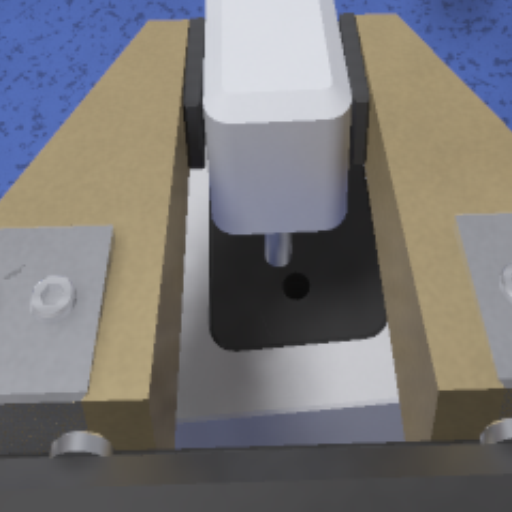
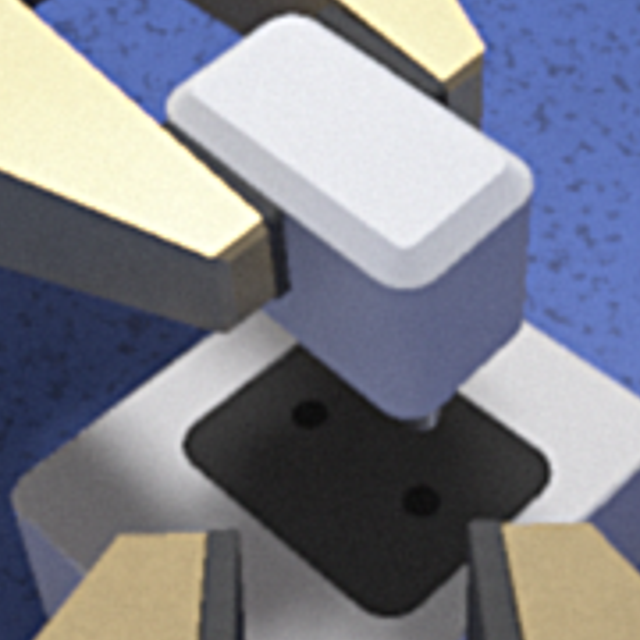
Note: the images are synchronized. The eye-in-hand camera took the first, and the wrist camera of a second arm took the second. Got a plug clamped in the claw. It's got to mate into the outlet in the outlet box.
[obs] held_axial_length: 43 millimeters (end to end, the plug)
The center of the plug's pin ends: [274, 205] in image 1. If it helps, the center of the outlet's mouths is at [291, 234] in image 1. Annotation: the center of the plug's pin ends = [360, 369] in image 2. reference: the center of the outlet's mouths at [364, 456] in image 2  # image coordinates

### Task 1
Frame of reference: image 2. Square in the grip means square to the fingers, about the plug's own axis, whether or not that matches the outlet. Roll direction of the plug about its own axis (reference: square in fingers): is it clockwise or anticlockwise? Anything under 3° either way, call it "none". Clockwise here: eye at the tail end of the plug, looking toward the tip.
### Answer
none
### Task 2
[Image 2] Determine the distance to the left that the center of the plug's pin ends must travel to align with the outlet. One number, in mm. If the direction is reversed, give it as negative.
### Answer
0.2
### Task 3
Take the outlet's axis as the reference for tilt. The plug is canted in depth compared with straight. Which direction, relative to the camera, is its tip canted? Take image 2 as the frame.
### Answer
Away from the camera
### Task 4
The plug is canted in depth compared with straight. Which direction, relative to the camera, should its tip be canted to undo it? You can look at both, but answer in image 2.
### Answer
Toward the camera
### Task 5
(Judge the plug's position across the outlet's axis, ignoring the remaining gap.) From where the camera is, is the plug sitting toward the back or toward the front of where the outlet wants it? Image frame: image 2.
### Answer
back
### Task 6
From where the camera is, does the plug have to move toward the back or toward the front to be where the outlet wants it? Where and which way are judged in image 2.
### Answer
front
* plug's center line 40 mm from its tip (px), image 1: [271, 29]
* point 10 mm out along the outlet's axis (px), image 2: [361, 404]
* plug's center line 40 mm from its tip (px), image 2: [344, 145]
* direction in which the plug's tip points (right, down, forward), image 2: [0.06, 0.64, 0.76]
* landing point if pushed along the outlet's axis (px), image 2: [364, 436]
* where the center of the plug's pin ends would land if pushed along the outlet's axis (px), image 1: [280, 246]
